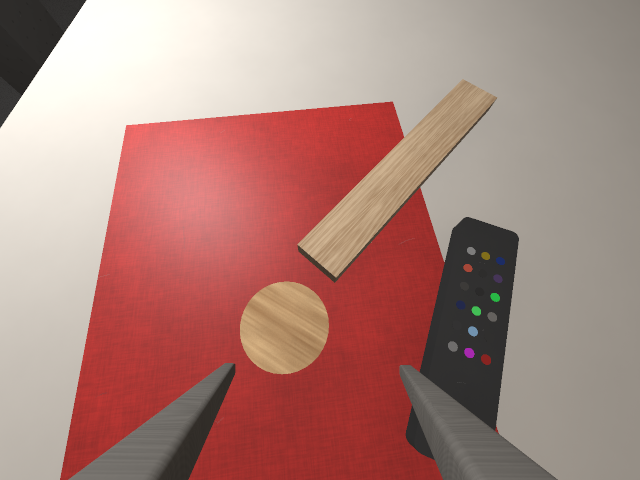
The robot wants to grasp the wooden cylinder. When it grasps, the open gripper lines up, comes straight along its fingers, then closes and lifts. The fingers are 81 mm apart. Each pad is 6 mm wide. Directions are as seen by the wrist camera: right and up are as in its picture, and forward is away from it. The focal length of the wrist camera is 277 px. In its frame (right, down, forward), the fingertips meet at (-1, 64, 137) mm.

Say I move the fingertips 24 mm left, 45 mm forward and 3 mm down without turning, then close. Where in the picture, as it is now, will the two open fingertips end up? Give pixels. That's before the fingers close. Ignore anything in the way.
(220, 341) and (343, 342)

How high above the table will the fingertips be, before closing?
41 mm

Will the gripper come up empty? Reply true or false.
true
